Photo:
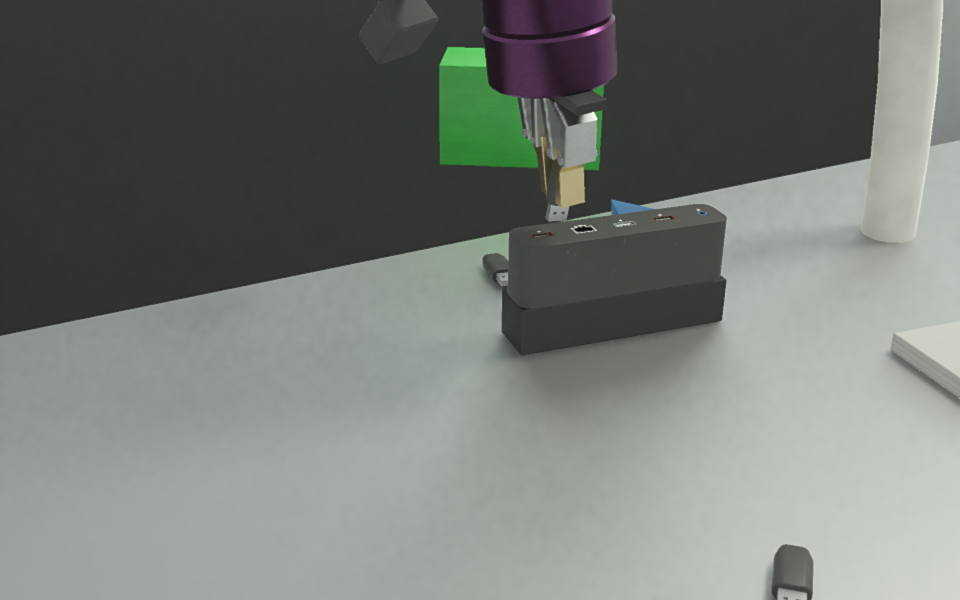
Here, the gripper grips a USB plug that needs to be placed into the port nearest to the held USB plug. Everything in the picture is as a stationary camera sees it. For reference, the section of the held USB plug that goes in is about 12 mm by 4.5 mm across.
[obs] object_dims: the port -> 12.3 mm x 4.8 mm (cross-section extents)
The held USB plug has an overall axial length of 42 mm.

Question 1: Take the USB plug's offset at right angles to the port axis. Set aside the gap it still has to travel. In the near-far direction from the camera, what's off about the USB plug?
It's too far from the camera.
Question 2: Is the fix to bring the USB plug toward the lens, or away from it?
Toward the lens, 3.3 mm.
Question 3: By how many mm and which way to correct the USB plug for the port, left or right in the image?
7.5 mm left
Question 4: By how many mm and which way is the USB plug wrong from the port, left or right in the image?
7.5 mm right
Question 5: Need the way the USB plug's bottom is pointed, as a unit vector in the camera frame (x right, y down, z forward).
[-0.14, 0.83, 0.54]
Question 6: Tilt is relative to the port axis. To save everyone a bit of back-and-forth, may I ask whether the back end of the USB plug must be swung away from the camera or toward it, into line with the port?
Away
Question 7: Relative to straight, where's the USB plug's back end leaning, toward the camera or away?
It's leaning toward the camera.
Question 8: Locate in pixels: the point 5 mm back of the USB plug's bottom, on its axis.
[557, 212]
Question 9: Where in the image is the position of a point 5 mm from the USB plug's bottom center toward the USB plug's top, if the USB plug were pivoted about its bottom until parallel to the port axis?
[556, 211]
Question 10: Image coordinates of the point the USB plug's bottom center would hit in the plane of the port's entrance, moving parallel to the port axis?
[555, 233]
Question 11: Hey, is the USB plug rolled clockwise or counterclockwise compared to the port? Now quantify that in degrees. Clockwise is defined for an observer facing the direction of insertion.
0°
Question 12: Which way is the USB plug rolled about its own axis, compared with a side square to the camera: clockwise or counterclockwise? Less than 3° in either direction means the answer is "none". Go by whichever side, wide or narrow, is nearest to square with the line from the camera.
counterclockwise
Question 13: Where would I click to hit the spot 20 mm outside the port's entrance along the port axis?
[543, 203]
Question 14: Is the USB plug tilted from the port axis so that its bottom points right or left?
left
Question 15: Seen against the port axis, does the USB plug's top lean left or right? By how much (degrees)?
right, 8°
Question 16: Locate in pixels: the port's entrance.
[542, 235]
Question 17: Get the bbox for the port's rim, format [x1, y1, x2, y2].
[531, 232, 553, 237]
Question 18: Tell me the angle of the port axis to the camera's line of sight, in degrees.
67°
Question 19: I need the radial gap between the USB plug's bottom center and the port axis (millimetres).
8.2 mm
